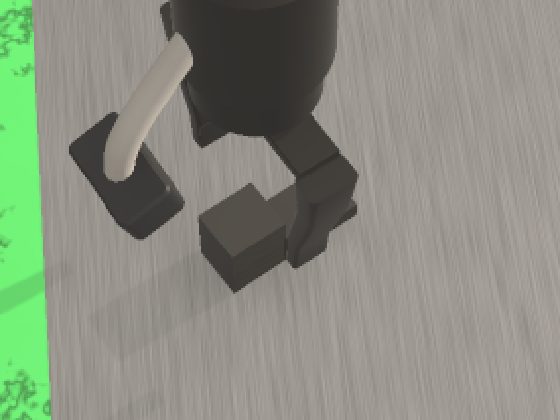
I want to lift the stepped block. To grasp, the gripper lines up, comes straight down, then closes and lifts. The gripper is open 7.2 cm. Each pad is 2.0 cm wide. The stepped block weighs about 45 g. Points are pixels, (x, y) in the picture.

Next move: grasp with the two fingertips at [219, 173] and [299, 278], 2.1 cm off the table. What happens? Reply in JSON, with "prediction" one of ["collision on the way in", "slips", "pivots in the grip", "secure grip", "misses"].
{"prediction": "secure grip"}
